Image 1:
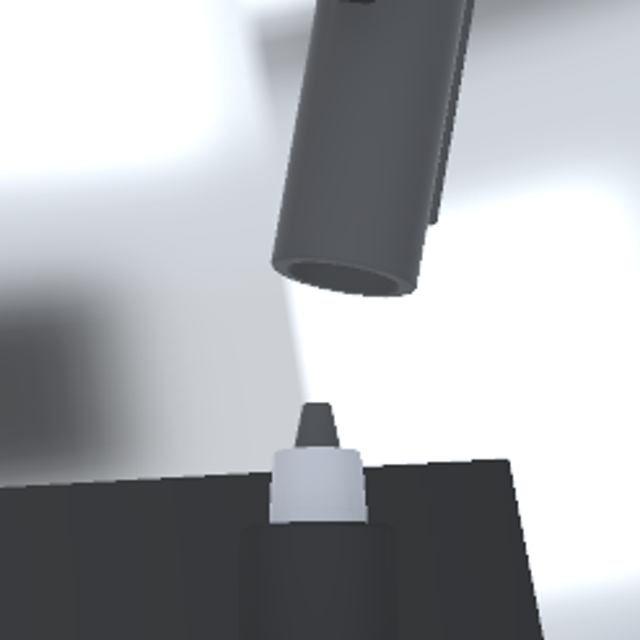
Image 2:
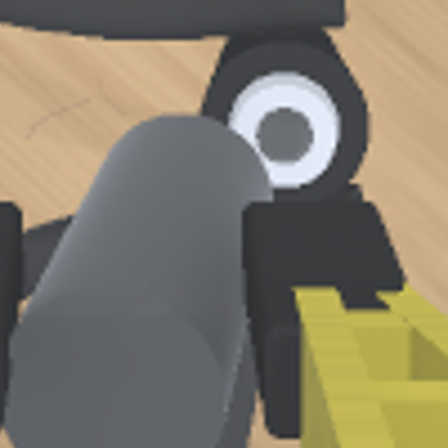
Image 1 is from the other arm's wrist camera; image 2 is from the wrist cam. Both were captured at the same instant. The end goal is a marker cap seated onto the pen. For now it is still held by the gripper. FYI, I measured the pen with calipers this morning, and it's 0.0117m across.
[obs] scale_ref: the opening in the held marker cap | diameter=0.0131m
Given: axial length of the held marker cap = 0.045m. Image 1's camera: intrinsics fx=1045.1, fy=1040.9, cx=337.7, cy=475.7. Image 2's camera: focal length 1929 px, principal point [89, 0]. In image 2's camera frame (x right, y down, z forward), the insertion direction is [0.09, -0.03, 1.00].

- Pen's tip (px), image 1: [317, 405]
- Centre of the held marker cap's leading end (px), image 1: [343, 278]
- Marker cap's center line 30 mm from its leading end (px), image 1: [388, 18]
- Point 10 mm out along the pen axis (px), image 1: [316, 323]
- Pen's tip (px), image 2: [285, 142]
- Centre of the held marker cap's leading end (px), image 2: [184, 197]
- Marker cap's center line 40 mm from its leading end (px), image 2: [120, 370]
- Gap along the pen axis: 12.5 mm
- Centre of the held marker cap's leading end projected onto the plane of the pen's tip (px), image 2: [189, 181]
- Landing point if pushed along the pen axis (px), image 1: [344, 388]

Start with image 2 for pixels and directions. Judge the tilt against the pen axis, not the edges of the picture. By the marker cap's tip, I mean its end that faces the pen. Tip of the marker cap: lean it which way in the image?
Left

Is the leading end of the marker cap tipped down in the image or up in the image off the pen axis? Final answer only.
Up

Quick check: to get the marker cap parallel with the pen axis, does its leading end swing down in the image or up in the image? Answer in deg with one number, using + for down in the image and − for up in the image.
11

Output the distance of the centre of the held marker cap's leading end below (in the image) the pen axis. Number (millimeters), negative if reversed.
4.0

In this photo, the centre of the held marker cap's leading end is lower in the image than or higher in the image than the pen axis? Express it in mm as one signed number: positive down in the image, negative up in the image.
4.0

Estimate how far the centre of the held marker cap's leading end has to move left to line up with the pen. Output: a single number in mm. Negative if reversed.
-9.4
